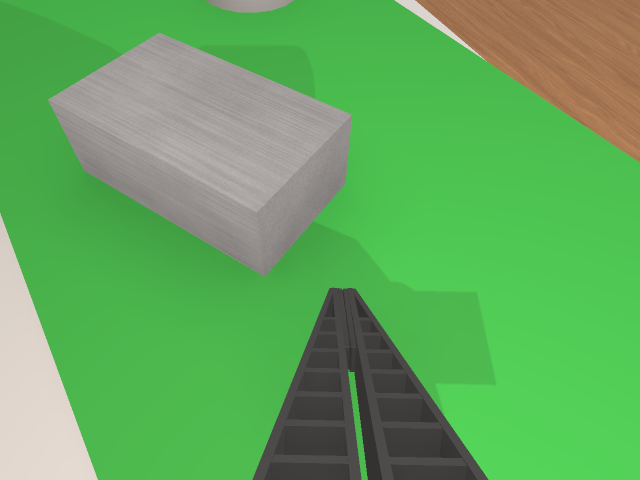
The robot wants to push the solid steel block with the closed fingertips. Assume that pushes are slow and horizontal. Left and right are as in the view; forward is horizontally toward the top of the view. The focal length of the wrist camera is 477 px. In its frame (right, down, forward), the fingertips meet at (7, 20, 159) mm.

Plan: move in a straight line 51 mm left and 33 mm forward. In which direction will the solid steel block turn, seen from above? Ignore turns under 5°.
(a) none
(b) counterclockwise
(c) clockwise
c
